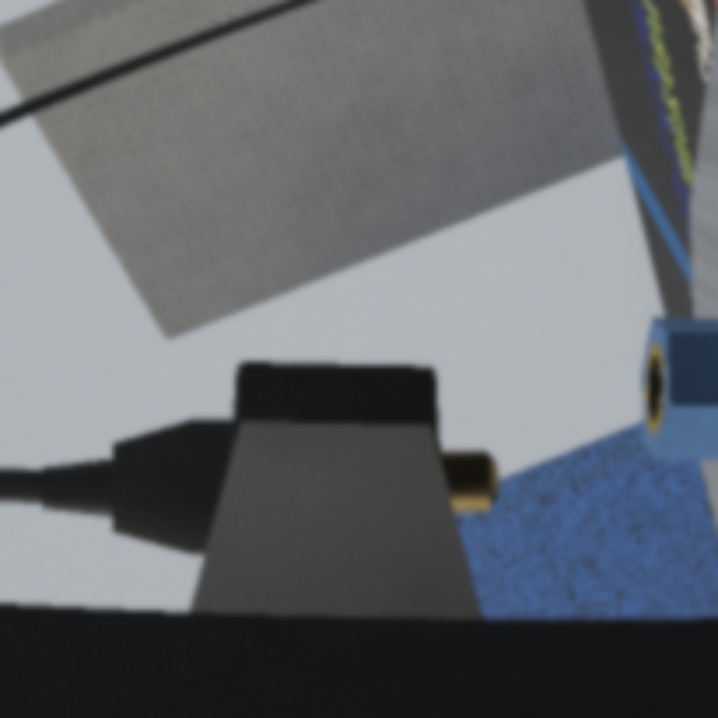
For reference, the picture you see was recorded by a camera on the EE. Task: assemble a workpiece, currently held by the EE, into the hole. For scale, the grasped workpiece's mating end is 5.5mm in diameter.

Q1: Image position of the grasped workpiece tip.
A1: [494, 480]
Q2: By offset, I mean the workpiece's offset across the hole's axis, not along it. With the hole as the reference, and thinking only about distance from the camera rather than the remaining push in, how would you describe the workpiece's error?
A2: Further from the camera than the target
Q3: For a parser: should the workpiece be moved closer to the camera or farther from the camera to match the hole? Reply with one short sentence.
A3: It should be moved closer to the camera.
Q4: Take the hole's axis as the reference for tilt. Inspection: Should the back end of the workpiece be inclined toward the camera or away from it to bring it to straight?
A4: The back end should be inclined 6° away from the camera.
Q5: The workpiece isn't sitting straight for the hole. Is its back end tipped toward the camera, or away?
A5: Toward
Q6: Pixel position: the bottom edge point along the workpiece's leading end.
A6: [494, 502]
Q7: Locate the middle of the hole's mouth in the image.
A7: [654, 388]
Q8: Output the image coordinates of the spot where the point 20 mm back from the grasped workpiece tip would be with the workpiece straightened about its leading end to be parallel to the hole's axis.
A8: [266, 475]
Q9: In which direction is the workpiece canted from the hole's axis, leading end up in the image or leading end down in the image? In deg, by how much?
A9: 3 degrees up
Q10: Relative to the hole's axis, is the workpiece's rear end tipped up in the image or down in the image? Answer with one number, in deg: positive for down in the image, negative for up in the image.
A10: +3
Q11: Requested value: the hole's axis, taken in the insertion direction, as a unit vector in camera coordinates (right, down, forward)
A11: [1.00, 0.03, -0.01]
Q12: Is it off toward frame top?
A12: No
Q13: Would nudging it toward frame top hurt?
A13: No
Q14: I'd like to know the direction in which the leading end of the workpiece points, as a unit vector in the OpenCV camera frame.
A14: [0.99, 0.00, 0.10]
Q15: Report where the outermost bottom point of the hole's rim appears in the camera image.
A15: [654, 421]
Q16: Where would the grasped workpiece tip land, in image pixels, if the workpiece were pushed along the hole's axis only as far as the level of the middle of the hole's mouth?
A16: [633, 481]
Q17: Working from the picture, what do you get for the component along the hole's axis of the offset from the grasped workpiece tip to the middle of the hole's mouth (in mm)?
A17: 13
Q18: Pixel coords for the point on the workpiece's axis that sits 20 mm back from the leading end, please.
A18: [267, 486]
